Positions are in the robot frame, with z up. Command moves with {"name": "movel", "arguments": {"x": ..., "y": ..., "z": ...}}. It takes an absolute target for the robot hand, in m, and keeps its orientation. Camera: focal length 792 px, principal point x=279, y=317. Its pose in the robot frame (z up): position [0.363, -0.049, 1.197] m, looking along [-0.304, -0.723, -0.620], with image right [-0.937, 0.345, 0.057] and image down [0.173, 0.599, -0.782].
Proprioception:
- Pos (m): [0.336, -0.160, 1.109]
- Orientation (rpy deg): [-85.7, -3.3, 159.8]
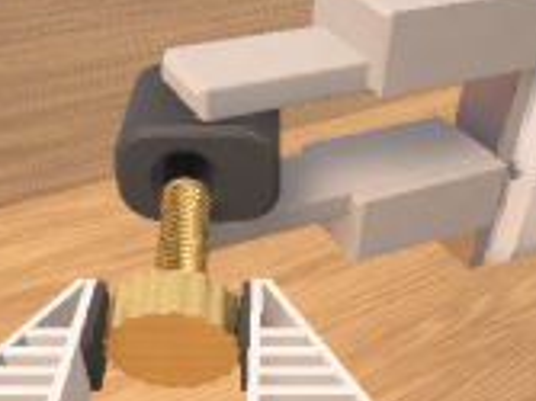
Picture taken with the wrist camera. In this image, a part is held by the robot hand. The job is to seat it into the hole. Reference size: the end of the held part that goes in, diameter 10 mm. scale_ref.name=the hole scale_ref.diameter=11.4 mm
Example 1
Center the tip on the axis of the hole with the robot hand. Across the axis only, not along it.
{"name": "movel", "arguments": {"x": 0.336, "y": -0.160, "z": 1.111}}
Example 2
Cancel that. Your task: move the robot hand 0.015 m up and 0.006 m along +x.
{"name": "movel", "arguments": {"x": 0.342, "y": -0.160, "z": 1.124}}
